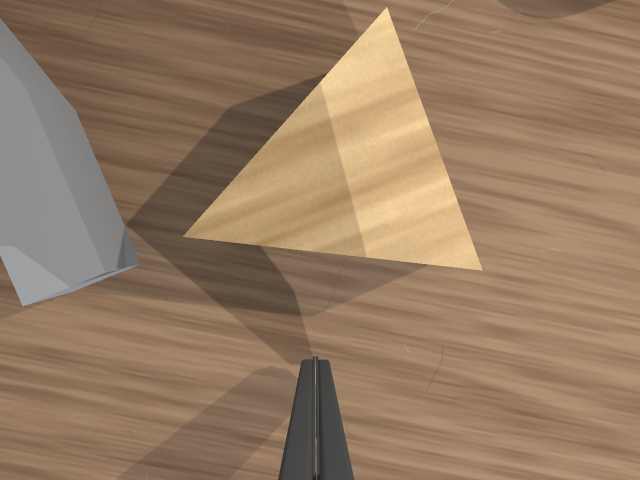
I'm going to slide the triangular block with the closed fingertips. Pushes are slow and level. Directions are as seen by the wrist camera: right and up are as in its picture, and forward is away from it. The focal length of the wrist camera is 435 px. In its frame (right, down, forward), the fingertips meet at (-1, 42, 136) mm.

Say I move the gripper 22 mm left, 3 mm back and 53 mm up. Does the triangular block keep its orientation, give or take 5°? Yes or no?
No
